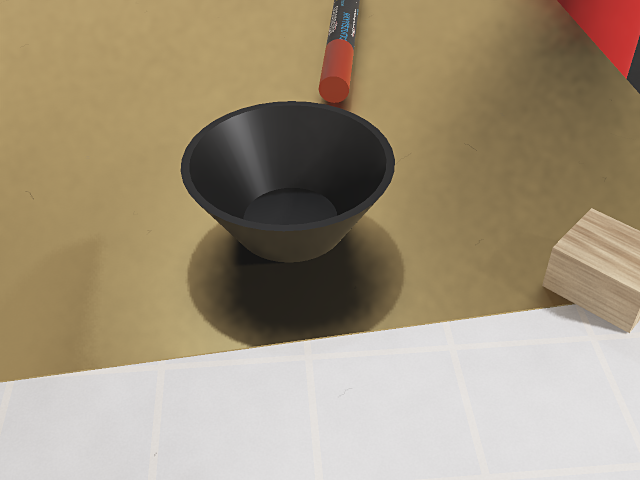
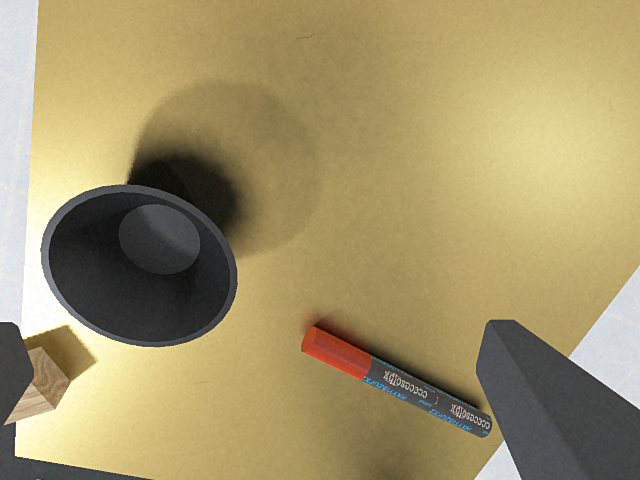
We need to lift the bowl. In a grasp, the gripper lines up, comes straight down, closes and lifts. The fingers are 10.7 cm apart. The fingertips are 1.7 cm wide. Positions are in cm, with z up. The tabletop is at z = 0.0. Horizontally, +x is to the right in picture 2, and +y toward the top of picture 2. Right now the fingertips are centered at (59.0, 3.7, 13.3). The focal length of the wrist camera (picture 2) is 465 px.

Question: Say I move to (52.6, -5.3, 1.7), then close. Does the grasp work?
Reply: No.

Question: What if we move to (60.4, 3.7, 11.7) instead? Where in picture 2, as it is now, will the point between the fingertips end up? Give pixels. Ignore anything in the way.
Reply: (315, 305)

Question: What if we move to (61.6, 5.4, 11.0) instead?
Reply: (359, 235)
